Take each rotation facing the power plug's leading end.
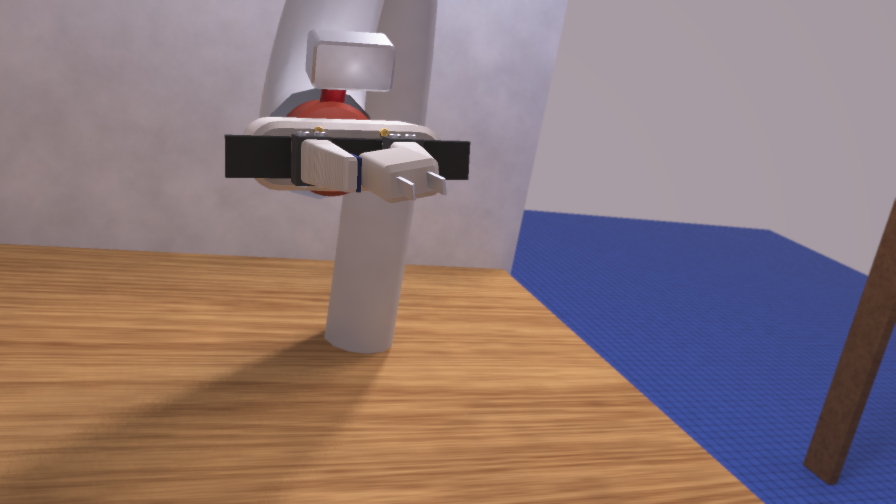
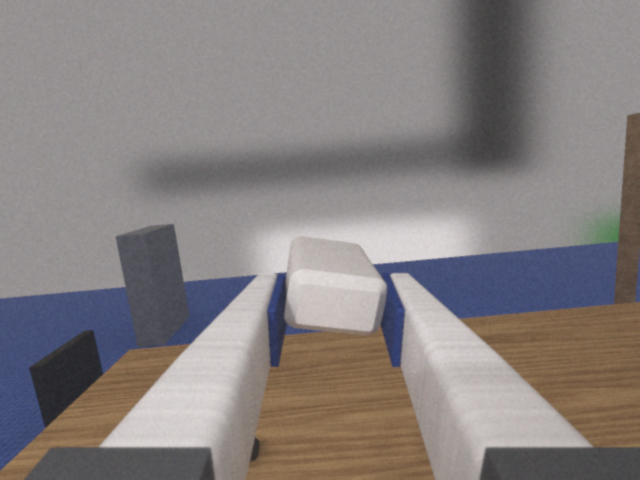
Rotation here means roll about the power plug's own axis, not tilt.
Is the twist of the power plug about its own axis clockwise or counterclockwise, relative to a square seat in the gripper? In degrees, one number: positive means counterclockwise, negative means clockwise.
9
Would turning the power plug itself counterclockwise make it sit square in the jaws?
no
